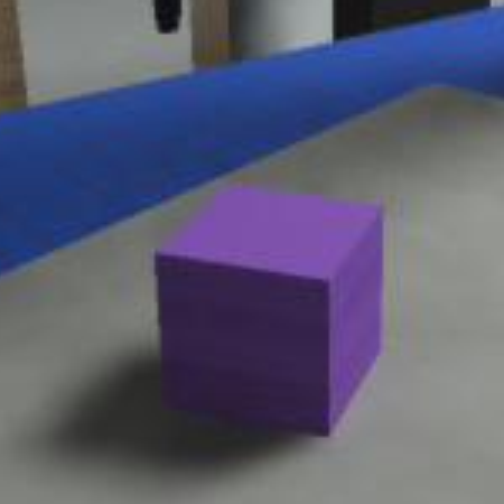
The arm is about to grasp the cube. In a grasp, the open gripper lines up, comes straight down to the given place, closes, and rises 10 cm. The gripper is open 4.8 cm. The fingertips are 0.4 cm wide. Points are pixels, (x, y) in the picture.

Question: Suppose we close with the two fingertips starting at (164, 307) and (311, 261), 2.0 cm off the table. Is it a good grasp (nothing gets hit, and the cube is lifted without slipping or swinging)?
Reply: No
